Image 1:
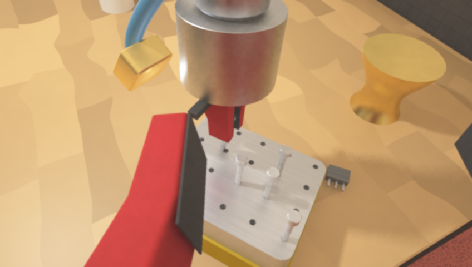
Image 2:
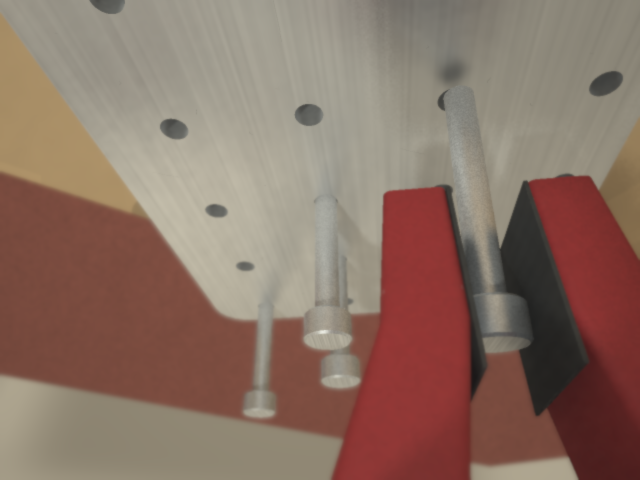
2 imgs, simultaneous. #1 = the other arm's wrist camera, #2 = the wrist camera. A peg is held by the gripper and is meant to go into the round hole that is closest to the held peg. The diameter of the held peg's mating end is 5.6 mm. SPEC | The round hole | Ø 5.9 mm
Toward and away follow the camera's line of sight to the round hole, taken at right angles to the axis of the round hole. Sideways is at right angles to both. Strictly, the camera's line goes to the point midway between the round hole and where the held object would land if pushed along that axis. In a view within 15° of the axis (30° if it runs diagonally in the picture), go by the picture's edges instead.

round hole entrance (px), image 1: [225, 150]
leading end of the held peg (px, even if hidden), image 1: [222, 147]
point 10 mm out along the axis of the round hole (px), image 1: [226, 144]
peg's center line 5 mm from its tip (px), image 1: [223, 144]
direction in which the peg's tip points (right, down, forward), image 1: [-0.16, 0.61, 0.78]
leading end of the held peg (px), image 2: [458, 94]
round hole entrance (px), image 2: [452, 100]
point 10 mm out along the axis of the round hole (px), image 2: [460, 135]
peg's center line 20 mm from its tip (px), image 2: [471, 182]
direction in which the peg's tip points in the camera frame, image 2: [0.02, -0.89, 0.45]
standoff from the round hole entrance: 3 mm
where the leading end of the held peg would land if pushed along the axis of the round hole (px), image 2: [455, 84]
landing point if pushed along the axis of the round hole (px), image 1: [222, 149]
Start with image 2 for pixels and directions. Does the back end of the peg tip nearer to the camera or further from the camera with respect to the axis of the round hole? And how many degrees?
further, 6°
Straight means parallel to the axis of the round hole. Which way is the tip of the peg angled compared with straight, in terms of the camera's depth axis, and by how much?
Toward the camera, 6°
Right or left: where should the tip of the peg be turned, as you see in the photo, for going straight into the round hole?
left
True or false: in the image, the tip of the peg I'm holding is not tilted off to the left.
True
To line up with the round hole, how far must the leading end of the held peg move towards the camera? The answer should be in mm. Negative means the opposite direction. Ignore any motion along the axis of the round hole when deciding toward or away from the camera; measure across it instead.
-4
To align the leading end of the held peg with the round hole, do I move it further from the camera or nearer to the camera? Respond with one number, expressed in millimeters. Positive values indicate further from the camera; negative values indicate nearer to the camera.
4
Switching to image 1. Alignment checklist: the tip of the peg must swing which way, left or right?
right
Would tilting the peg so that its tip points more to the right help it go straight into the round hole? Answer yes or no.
yes
